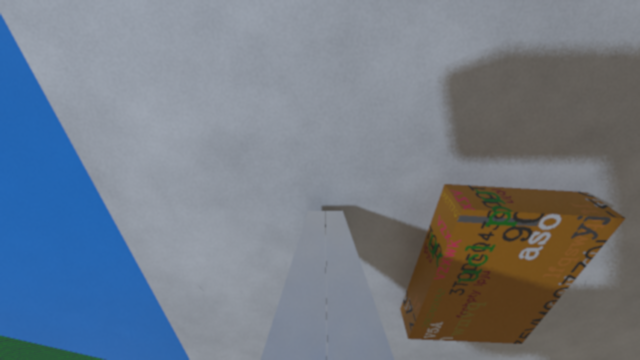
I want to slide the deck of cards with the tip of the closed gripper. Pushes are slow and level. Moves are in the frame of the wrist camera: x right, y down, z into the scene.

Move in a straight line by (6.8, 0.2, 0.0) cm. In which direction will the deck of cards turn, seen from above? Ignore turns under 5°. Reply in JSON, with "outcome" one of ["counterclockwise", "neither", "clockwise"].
{"outcome": "clockwise"}

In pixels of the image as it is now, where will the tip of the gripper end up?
(485, 227)

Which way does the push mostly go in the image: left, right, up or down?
right

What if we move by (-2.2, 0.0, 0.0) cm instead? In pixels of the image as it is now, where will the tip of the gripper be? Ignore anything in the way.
(273, 222)

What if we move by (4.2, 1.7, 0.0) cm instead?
(423, 262)

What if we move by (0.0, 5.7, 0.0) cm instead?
(325, 356)
